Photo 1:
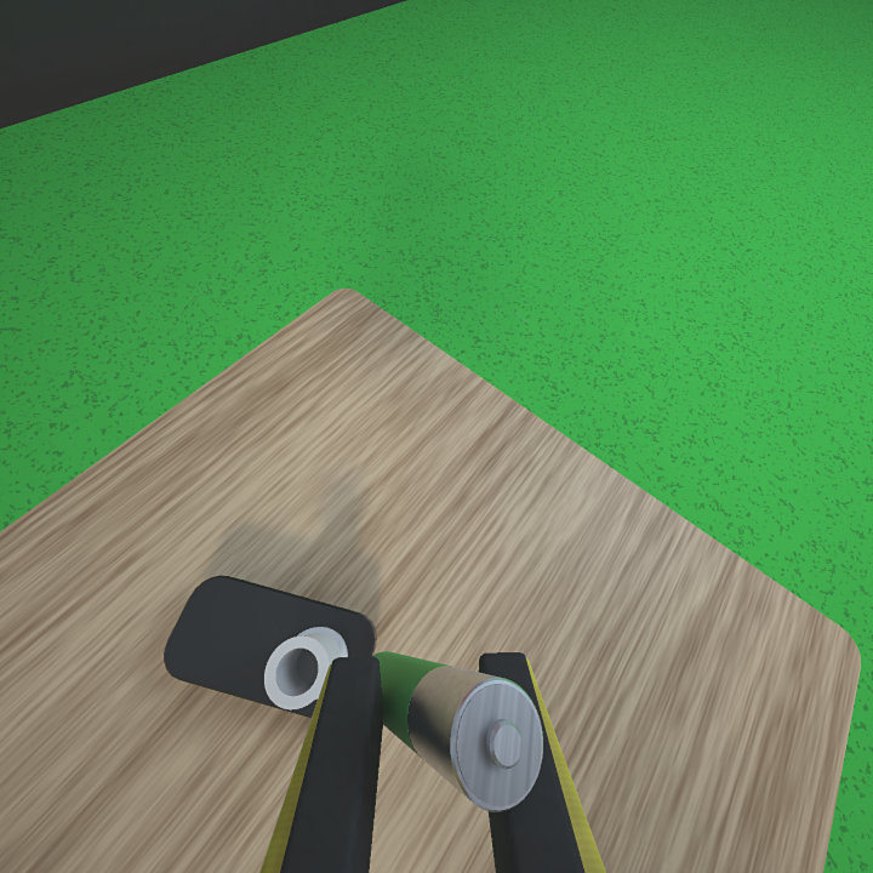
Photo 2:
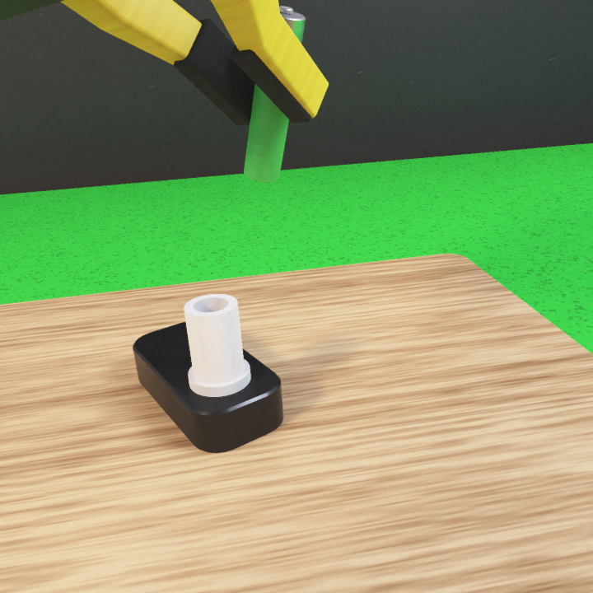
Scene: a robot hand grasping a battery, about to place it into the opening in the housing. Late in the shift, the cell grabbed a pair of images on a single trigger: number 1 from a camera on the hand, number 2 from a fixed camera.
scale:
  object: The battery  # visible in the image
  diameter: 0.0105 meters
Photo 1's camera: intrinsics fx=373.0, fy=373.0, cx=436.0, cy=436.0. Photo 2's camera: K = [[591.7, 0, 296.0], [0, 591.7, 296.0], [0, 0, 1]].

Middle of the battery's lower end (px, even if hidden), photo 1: (383, 682)
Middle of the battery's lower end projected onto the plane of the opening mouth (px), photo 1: (388, 658)

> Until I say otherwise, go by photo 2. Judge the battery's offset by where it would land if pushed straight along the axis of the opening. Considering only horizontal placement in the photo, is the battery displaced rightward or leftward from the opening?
It's displaced rightward.

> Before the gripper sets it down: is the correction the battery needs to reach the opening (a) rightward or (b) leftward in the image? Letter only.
b
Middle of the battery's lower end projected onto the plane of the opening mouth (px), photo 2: (273, 321)
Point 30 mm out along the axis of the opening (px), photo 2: (200, 222)
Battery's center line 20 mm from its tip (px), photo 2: (271, 107)
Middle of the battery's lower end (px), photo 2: (261, 175)
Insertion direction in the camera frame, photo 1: [-0.09, 0.44, 0.89]
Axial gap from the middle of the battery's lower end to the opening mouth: 47.7 mm
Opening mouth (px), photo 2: (210, 304)
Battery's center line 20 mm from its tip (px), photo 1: (418, 699)

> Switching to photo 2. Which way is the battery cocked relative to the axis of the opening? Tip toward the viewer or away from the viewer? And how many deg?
13° away

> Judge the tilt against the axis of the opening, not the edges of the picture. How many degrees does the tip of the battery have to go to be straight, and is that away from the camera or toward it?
13°, toward the camera
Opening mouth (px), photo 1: (297, 671)

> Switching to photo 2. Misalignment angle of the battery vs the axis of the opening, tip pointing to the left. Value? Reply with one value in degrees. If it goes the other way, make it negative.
11

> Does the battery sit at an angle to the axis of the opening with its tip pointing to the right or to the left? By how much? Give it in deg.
11° left
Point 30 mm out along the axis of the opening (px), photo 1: (265, 688)

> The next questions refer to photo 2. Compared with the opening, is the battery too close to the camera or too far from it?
Too close

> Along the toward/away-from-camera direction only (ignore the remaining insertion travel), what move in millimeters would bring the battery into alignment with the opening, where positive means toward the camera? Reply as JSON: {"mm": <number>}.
{"mm": -18.5}

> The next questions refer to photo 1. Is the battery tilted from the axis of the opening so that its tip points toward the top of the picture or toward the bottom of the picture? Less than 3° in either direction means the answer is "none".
none
